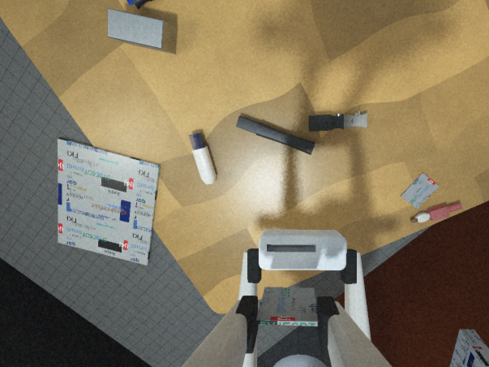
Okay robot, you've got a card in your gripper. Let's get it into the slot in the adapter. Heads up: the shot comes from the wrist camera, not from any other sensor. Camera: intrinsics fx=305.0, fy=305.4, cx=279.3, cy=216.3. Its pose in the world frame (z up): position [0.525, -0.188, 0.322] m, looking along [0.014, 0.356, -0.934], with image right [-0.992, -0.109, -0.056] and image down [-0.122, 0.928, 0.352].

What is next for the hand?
Swing the card's rear end 5° toward the top of the picture, pivoting on its leading end. Move the card 1.0 mm to the right and 17.8 mm toward the top of the picture. Then push it straight in.

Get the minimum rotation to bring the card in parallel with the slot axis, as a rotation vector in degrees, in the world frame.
[5, -1, 0]

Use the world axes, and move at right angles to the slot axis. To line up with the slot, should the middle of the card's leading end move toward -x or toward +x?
+x

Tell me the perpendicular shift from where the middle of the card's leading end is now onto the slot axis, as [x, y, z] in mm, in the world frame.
[1.1, -17.1, -4.6]
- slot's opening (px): (291, 248)
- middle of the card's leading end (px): (289, 289)
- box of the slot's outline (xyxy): [266, 244, 315, 252]
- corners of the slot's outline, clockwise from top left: (266, 244), (315, 244), (315, 252), (266, 251)
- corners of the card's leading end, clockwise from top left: (264, 286), (313, 287), (313, 291), (264, 290)
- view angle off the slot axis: 12°
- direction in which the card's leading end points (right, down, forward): [0.06, -0.18, 0.98]

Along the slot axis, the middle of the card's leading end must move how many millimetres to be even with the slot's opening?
Unclear when looking along the axis: roughly 5 to 22 mm. A side view would settle it.
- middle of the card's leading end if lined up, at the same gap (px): (291, 253)
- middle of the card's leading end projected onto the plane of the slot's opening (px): (289, 281)
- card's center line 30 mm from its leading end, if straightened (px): (289, 314)
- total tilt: 5°
